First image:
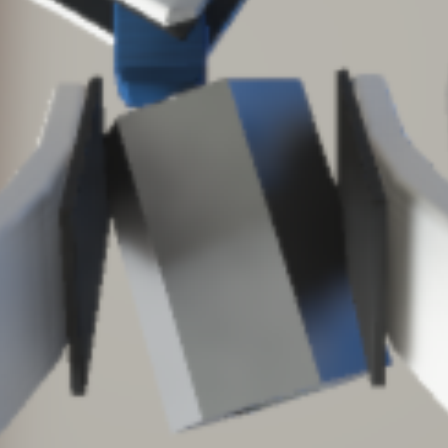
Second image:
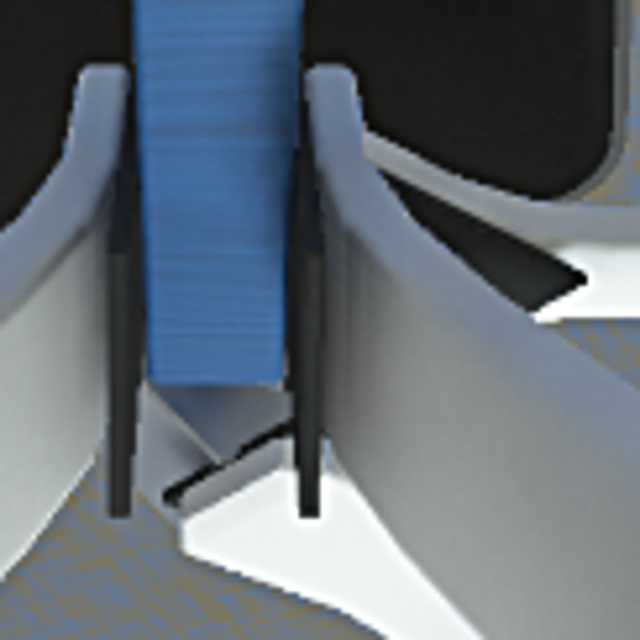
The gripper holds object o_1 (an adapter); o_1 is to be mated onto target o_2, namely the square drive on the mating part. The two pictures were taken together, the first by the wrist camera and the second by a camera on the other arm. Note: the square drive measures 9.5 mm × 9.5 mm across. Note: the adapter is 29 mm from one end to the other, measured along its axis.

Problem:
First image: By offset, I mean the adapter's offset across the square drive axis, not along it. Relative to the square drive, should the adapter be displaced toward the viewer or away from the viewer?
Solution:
Away from the viewer
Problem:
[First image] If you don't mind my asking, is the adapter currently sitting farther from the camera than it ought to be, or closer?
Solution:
closer
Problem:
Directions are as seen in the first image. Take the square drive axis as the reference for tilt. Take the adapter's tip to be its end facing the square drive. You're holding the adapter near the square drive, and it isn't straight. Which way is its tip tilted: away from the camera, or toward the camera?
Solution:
toward
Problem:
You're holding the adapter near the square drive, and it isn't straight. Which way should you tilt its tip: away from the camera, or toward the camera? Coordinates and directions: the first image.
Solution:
away
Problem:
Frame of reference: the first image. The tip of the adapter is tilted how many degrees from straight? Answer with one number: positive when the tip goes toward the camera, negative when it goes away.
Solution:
+5°
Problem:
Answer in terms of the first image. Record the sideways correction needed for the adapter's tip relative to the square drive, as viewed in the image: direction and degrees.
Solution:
Right, 15°
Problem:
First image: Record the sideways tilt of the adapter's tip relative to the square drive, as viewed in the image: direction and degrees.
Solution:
Left, 15°
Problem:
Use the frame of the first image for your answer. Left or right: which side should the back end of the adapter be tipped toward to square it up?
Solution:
Left
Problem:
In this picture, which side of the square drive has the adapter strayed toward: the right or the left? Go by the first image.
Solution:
It has strayed toward the right.
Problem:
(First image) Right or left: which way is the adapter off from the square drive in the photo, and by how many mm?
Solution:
Right, 3.3 mm
